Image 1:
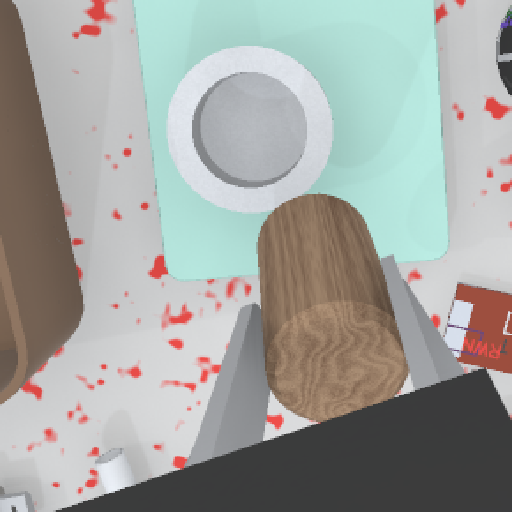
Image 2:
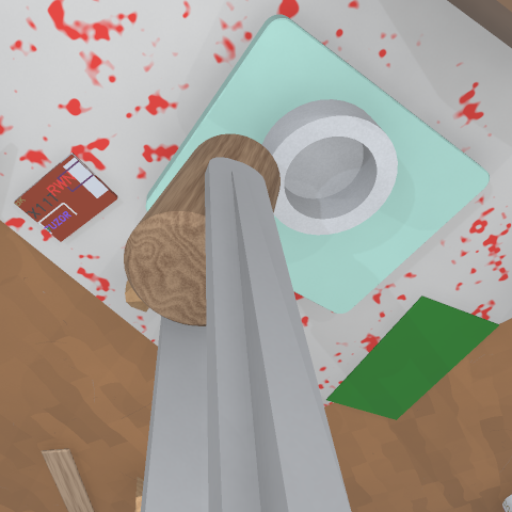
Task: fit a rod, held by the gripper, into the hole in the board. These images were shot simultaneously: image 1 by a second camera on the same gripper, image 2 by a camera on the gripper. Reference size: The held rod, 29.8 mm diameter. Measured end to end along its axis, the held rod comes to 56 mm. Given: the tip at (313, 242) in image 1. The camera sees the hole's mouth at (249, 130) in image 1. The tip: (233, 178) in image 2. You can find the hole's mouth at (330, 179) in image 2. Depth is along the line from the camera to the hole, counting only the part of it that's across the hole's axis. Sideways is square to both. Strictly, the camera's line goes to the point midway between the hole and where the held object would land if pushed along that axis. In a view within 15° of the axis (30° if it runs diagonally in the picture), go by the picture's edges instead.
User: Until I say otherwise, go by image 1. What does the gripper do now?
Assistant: Swing the rod's rear end 6° to the left and 15° toward the top of the picture, pivoting on its tip. Shift the rod 17.0 mm to the left and 28.9 mm toward the top of the picture. Then guide it straight in.
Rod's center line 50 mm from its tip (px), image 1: (336, 351)
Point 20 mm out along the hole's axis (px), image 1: (242, 136)
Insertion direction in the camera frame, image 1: [0.01, -0.17, 0.99]
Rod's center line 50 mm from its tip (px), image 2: (192, 261)
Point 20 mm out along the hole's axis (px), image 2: (347, 211)
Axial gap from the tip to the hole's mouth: 6.9 mm
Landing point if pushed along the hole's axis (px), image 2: (231, 168)
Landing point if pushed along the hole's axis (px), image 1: (313, 237)
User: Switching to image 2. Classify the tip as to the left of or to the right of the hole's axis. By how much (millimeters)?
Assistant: Left, 28.6 mm
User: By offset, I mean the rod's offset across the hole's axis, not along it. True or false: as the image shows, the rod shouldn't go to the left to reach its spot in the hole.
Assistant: True
